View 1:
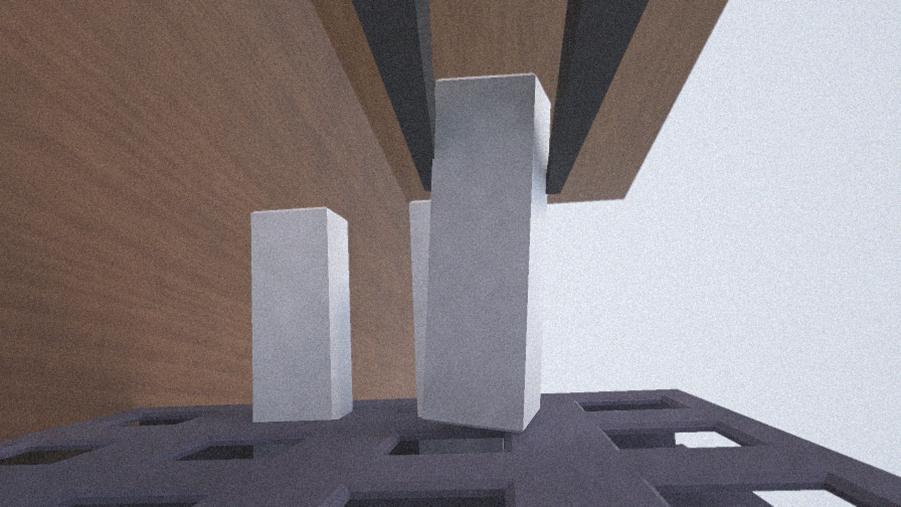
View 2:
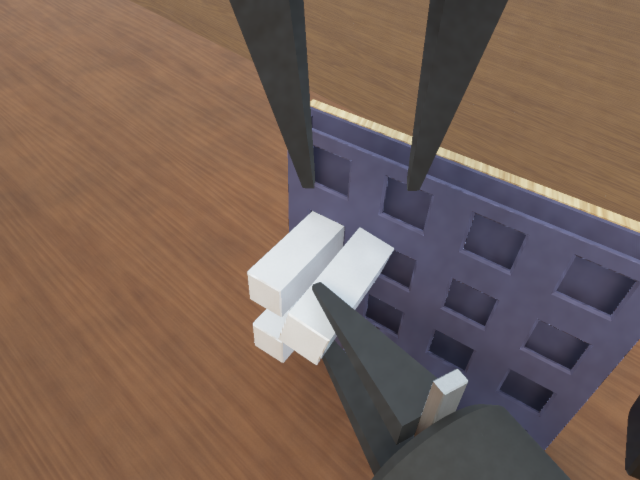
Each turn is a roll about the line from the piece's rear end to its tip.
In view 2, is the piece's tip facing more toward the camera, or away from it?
Away
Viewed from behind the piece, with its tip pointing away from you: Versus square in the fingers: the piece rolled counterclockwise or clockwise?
Clockwise
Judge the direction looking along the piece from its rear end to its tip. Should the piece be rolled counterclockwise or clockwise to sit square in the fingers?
Counterclockwise
